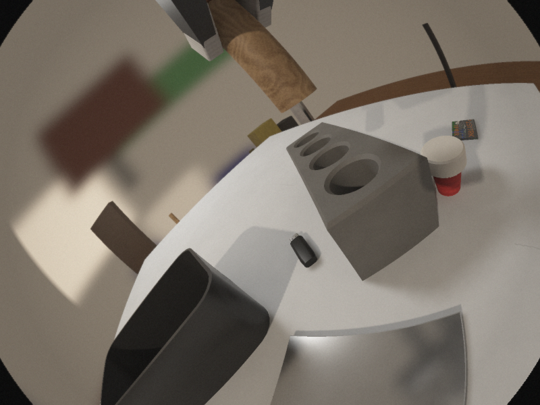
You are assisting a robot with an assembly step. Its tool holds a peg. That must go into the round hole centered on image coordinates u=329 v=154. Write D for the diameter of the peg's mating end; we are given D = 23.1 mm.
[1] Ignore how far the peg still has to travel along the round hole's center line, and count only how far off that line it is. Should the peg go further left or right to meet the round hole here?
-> left

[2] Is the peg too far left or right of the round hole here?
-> right

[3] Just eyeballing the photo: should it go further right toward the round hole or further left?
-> It should go further left.

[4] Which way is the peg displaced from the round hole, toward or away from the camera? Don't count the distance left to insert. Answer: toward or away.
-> toward

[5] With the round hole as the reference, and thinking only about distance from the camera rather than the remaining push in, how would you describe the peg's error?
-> Closer to the camera than the target

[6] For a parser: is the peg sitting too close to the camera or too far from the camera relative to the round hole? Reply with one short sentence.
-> It is too close to the camera.
